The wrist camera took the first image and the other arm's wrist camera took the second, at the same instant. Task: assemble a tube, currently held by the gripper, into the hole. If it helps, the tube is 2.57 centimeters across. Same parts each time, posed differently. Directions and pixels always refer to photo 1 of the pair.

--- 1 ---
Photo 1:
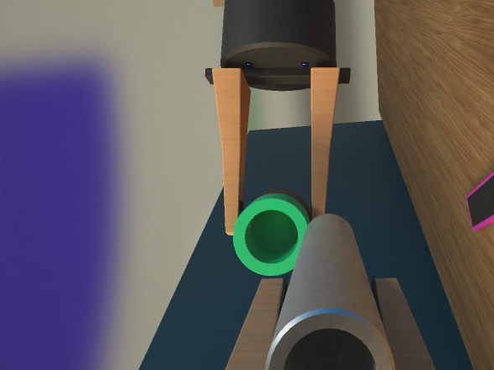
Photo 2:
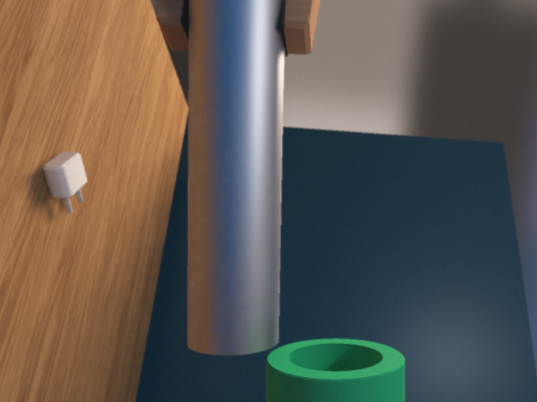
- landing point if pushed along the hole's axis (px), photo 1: (328, 237)

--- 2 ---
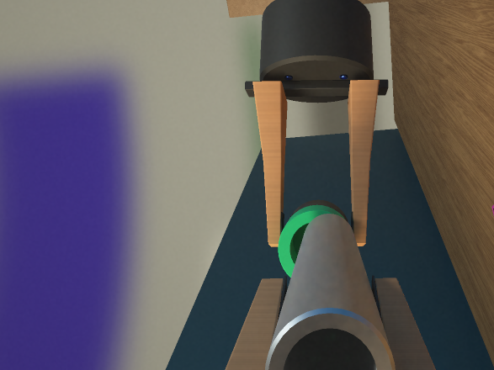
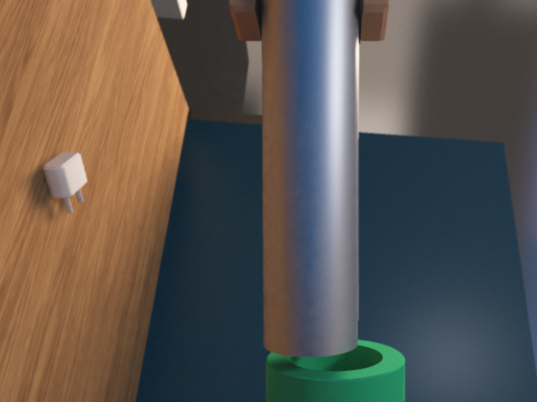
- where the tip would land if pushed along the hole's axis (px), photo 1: (328, 237)

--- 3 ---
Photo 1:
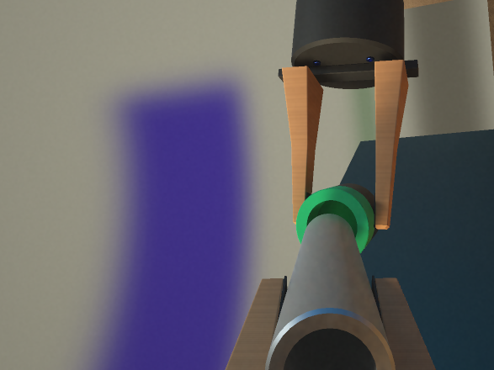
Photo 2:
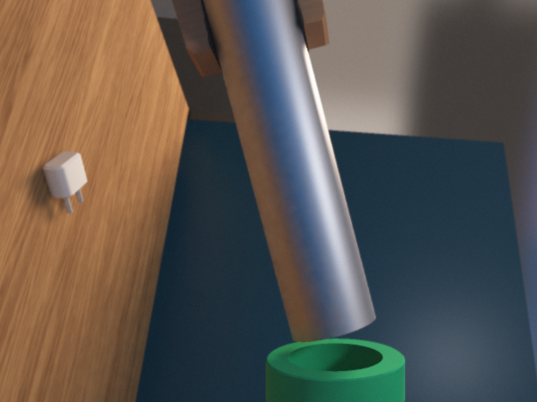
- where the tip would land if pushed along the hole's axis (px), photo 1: (332, 236)

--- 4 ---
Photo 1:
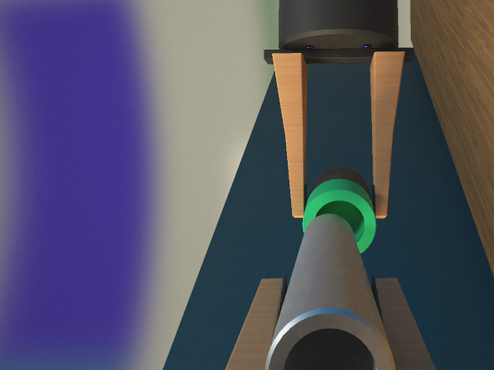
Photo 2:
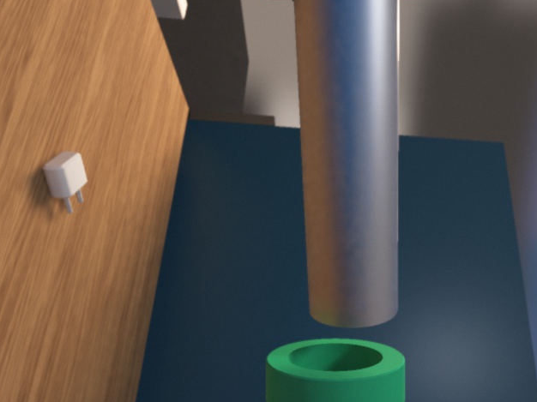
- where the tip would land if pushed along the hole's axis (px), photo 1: (329, 229)

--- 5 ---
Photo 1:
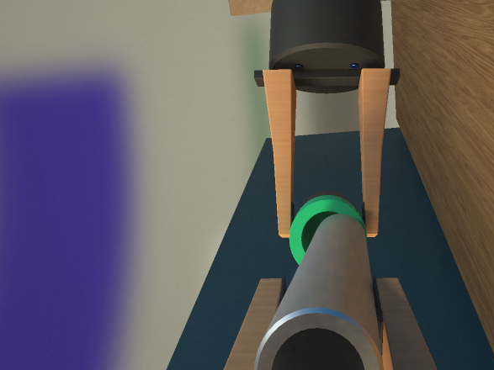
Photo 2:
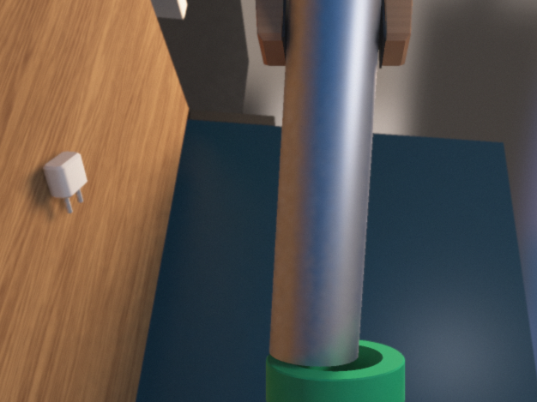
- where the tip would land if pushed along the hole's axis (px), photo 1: (340, 239)

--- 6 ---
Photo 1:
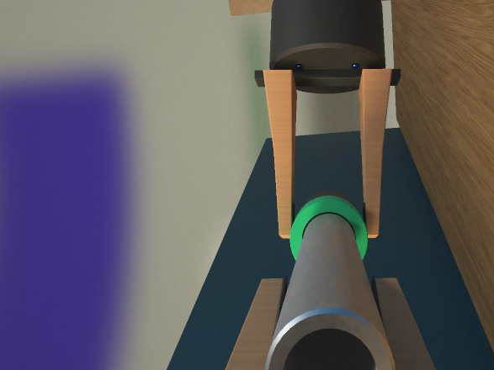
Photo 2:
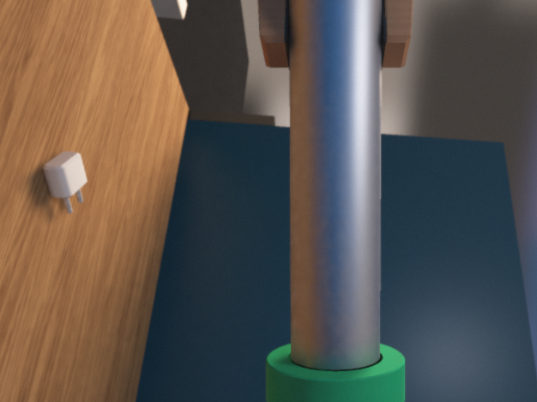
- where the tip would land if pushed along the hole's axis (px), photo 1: (328, 239)
